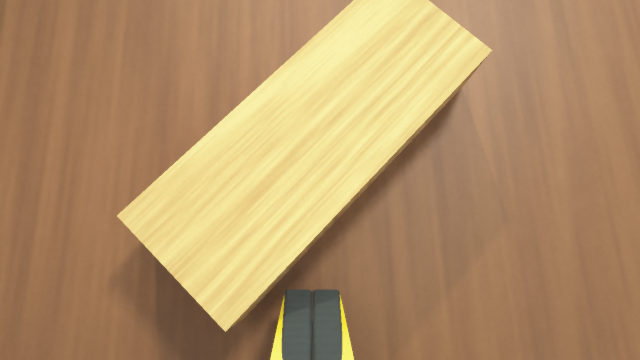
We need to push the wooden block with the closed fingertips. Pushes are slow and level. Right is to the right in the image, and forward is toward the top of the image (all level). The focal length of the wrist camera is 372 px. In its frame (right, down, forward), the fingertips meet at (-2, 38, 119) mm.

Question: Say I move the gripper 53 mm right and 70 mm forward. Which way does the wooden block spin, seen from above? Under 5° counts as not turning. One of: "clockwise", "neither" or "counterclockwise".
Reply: neither

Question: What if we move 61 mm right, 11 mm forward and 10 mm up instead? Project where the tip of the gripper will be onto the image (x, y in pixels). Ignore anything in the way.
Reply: (513, 263)

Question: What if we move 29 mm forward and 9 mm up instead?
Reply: (312, 205)
